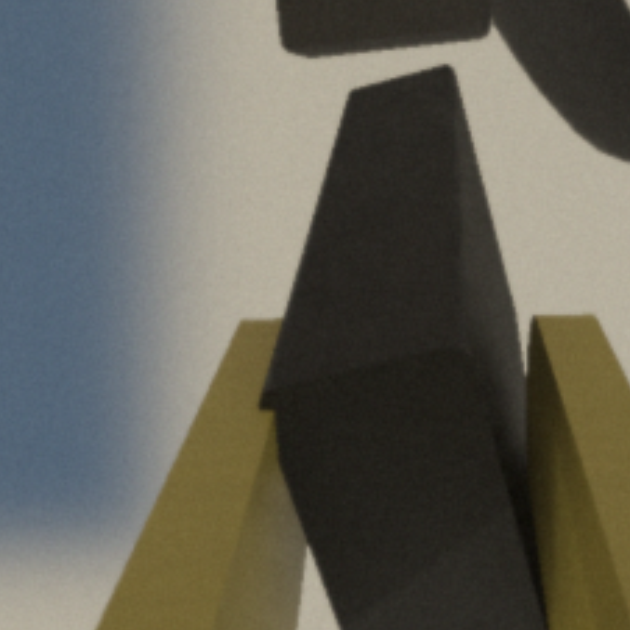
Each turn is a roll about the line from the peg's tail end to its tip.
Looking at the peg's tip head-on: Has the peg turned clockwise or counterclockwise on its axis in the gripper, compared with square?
clockwise

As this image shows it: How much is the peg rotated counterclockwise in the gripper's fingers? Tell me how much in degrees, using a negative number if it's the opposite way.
+14

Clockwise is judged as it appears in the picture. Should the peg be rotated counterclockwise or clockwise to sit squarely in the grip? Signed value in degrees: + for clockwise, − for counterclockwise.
+14
